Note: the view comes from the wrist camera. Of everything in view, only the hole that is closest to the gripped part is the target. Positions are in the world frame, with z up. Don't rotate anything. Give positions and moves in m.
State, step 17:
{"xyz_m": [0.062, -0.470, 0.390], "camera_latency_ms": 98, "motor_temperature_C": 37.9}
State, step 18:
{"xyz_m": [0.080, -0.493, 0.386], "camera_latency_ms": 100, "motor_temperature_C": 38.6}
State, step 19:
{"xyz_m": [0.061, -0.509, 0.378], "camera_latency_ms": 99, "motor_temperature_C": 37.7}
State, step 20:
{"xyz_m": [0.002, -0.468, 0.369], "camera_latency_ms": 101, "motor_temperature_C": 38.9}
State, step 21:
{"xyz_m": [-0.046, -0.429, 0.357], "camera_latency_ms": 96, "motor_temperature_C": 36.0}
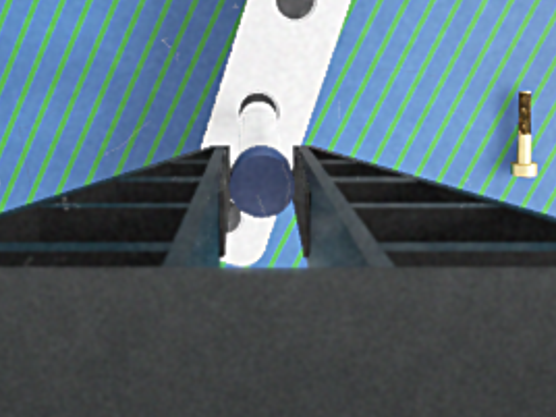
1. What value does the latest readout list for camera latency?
96 ms

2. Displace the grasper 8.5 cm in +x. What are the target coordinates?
[0.039, -0.429, 0.357]

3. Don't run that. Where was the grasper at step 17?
[0.062, -0.470, 0.390]

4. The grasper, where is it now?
[-0.046, -0.429, 0.357]
